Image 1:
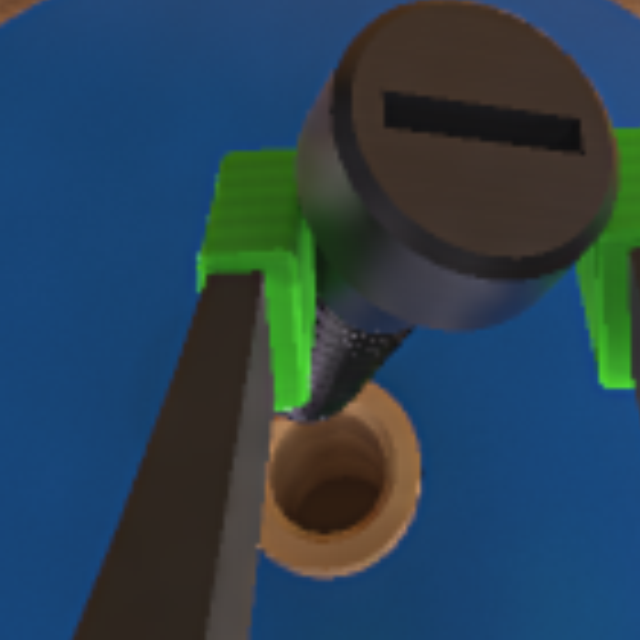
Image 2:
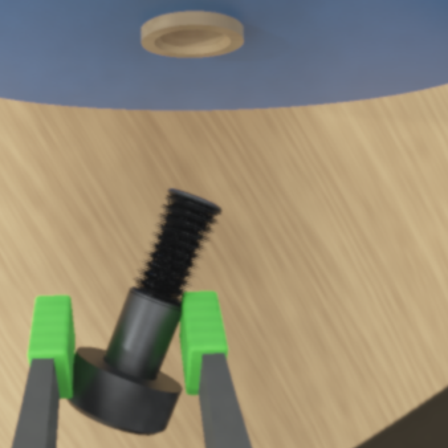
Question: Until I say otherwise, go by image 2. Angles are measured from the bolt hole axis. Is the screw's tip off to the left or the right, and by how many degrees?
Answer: The right, 22.1°
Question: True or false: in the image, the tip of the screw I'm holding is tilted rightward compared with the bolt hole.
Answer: True
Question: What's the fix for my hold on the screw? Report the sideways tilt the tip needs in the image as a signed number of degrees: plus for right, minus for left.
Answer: -22.1°
